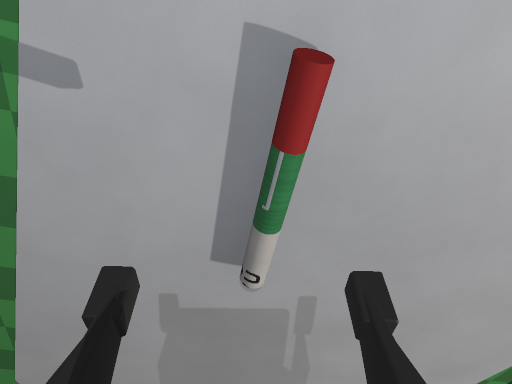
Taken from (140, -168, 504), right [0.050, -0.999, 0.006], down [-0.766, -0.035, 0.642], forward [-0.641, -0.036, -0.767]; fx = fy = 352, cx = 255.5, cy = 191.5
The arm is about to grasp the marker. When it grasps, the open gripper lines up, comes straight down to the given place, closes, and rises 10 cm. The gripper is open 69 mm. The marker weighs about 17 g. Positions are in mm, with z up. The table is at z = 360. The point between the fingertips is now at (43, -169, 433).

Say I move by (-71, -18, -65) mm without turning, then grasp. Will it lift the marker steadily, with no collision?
Yes
